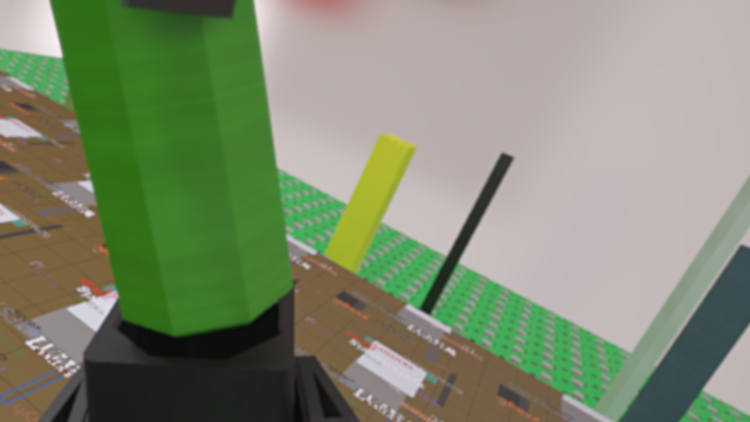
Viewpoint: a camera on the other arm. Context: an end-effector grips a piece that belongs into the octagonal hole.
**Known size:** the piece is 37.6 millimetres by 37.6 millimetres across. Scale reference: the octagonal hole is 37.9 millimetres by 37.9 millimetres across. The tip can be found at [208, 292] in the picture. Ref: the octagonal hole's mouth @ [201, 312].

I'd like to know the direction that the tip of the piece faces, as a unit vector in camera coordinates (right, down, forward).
[0.14, 0.95, 0.29]
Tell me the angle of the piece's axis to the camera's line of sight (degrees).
64.2°
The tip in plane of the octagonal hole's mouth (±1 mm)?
no
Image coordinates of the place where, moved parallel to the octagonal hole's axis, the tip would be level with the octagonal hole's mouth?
[208, 325]
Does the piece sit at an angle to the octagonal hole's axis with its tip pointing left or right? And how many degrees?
right, 8.7°
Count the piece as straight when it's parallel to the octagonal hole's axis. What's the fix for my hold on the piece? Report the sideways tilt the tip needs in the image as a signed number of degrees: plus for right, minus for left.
-8.7°
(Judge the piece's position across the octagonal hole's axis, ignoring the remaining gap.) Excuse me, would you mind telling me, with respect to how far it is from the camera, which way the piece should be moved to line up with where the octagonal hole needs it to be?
Farther from the camera
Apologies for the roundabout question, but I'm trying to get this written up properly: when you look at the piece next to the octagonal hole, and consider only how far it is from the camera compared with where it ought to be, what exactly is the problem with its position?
It's too close to the camera
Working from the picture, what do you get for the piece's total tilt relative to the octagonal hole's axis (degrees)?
8.7°
